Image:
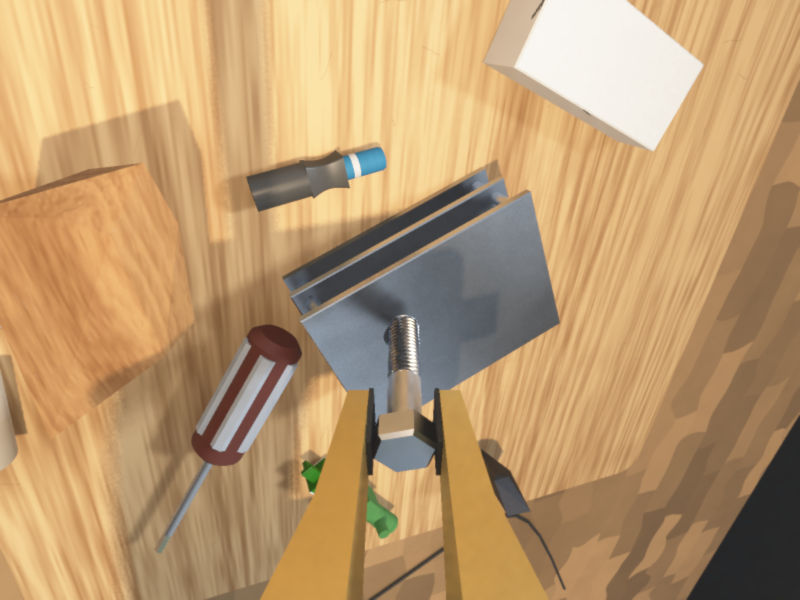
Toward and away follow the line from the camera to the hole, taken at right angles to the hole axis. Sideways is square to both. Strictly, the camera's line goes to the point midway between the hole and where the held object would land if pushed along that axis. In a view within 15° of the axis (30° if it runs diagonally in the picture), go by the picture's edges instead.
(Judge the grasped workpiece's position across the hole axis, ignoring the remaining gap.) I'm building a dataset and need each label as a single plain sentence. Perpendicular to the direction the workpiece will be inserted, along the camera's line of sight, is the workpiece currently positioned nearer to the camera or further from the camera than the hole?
It is positioned nearer to the camera.

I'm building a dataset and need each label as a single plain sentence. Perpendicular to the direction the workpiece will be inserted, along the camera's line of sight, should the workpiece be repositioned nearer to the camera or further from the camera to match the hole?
It should be repositioned further from the camera.

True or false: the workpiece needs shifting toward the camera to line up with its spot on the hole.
False

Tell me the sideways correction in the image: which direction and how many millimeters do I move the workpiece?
Left, 3.5 mm

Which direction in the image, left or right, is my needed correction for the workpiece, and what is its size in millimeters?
Left, 3.5 mm

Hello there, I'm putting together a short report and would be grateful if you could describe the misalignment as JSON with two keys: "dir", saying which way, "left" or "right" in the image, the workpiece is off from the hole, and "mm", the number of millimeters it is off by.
{"dir": "right", "mm": 3.5}

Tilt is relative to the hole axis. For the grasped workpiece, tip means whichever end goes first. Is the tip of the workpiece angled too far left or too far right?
Too far right
